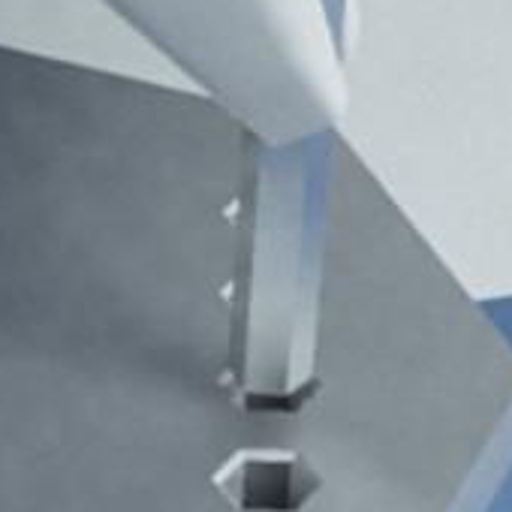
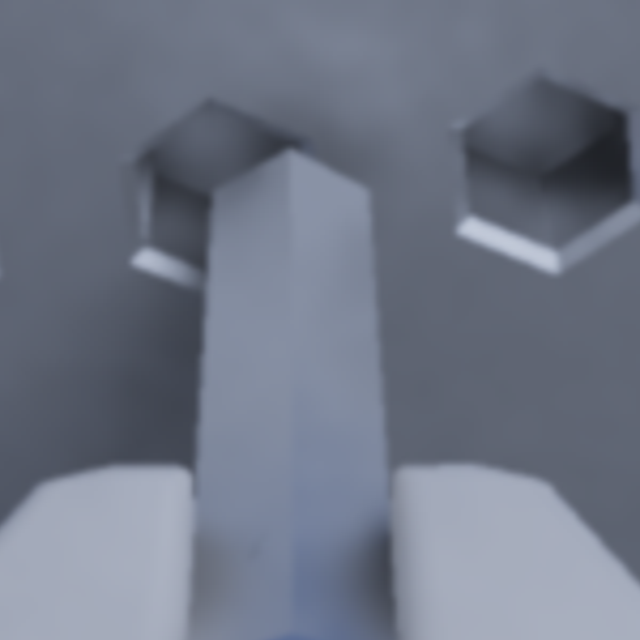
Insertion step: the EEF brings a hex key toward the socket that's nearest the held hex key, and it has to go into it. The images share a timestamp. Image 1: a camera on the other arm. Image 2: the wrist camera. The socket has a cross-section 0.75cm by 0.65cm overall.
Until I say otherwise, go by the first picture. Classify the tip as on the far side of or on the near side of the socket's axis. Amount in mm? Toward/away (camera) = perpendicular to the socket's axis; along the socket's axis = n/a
2.7 mm to the near side
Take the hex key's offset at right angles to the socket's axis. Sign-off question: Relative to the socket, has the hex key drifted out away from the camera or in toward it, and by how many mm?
In toward the camera, 2.7 mm
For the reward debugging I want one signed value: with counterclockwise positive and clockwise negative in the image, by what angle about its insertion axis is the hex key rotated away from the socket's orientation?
-6°
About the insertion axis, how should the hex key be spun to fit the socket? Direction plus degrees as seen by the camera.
CCW 6°
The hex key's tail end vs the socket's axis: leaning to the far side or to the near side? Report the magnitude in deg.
0 degrees
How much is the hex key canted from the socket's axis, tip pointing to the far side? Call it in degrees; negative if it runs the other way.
0
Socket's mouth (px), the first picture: (269, 383)
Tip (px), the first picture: (269, 376)
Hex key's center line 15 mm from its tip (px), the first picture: (281, 211)
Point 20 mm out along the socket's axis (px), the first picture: (286, 163)
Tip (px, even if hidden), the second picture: (291, 227)
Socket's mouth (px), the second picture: (222, 202)
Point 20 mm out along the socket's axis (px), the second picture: (209, 452)
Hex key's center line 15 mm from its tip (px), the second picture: (291, 413)
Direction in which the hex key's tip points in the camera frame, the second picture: [-0.02, -0.31, 0.95]
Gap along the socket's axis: 2.6 mm
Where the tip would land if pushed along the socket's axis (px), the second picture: (291, 199)
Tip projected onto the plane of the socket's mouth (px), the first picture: (267, 402)
